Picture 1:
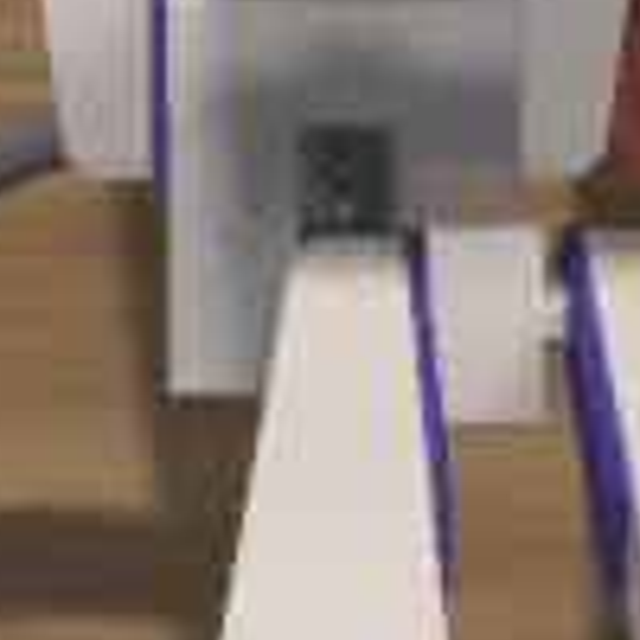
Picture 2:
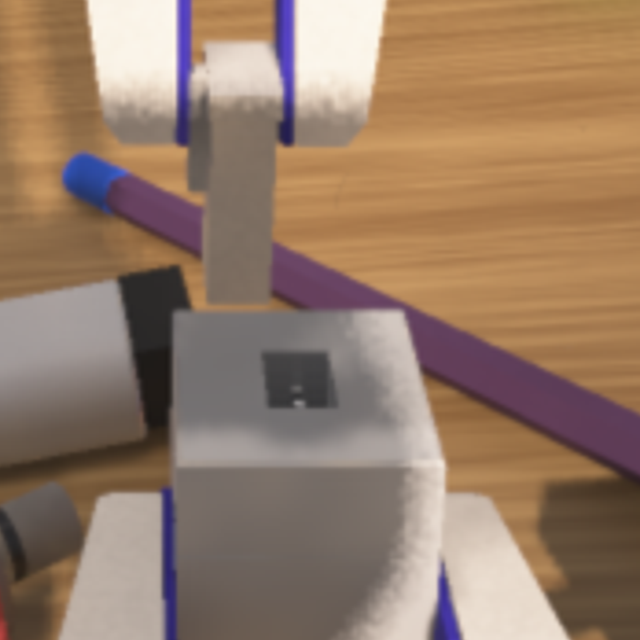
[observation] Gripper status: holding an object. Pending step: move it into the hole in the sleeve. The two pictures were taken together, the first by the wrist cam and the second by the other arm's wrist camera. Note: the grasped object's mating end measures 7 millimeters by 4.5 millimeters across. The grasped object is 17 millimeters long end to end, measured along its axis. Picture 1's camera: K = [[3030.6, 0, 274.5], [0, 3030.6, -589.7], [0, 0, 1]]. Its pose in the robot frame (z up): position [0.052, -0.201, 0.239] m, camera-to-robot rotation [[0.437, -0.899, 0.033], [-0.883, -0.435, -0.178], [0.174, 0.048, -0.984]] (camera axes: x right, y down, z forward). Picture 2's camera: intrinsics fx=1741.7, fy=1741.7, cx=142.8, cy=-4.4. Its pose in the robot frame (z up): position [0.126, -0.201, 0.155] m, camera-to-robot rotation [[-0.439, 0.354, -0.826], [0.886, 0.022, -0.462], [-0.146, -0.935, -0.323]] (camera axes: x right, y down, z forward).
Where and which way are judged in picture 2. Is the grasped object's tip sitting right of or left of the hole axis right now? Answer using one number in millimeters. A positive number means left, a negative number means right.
+5.0
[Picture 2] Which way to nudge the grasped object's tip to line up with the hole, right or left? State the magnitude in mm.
right, 5.0 mm
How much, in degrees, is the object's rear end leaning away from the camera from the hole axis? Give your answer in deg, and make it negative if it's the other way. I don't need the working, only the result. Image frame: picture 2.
-3
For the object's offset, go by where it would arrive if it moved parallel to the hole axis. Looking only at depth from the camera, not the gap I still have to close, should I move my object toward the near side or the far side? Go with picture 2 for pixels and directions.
Toward the far side.
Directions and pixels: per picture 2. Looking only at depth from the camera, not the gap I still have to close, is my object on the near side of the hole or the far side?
It's on the near side.
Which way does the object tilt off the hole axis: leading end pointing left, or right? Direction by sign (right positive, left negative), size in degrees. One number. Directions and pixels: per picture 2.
-1
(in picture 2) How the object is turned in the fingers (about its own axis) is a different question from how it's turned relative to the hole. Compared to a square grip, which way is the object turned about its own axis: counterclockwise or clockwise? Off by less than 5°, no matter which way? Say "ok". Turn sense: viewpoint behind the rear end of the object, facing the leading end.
ok
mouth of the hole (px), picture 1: [346, 197]
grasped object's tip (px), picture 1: [457, 230]
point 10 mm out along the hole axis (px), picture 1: [356, 257]
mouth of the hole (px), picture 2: [299, 379]
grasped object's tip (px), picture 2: [234, 280]
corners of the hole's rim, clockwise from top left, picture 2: [261, 352], [328, 352], [339, 408], [267, 408]
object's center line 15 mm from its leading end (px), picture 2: [241, 97]
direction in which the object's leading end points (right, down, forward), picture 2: [-0.01, 0.92, 0.40]
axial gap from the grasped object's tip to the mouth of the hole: 9.0 mm
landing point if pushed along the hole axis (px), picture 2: [232, 386]
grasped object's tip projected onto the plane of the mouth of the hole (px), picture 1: [441, 177]
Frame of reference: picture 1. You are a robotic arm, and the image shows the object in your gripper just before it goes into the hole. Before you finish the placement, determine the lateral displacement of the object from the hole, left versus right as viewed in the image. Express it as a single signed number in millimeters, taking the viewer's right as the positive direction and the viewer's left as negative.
+5.2 mm
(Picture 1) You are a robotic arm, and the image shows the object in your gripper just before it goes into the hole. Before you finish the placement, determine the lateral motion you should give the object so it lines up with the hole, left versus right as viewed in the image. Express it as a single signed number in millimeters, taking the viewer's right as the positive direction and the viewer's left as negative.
-5.2 mm
